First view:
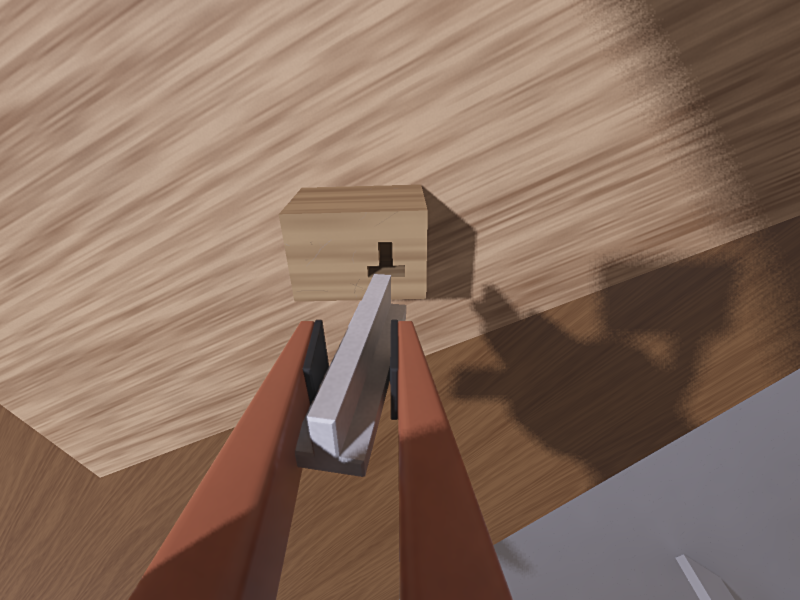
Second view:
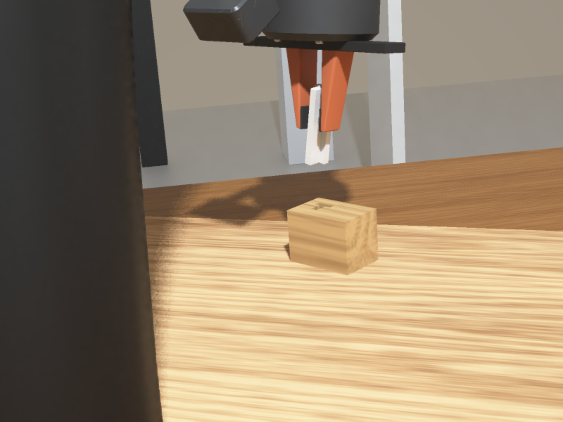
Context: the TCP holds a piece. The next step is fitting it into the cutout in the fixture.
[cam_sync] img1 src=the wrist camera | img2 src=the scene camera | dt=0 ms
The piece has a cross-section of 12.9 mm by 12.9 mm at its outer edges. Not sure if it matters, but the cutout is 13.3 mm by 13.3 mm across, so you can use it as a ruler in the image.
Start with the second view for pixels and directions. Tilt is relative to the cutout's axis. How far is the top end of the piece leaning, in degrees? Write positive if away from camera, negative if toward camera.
-6°
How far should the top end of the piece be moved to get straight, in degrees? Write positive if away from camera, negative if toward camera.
+6°
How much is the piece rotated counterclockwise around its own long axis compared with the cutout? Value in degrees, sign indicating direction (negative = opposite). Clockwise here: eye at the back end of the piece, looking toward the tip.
-1
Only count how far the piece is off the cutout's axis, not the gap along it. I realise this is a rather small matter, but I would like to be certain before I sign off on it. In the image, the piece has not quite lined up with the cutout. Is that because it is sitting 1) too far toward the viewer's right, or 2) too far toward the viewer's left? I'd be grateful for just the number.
2
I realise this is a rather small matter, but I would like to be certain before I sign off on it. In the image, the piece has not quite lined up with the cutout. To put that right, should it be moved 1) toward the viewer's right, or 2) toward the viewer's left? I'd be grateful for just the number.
1
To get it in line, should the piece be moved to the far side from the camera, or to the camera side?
To the far side from the camera, 2.4 mm.
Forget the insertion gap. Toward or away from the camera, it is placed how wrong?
Too much toward the camera
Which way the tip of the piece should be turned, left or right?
It should be turned to the right.
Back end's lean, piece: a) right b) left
a
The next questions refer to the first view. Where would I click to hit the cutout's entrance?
(385, 260)
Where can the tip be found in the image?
(383, 295)
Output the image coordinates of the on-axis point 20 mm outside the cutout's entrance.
(384, 287)
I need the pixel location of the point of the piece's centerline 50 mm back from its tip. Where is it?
(324, 446)
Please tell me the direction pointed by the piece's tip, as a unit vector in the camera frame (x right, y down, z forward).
[0.16, -0.51, 0.84]
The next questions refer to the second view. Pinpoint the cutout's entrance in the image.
(320, 206)
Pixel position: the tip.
(314, 162)
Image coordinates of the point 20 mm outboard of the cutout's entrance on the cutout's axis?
(318, 177)
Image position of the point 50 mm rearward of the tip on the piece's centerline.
(320, 87)
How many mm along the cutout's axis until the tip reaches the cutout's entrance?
30.8 mm
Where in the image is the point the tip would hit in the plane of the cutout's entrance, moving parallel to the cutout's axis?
(316, 208)
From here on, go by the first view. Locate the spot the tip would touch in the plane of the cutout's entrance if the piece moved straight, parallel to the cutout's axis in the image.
(385, 251)
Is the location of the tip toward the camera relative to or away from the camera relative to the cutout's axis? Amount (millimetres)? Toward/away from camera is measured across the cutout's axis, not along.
toward, 3.3 mm
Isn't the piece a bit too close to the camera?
Yes
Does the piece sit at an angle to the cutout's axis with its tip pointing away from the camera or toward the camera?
toward
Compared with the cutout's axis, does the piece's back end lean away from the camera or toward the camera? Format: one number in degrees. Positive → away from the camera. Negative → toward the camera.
2
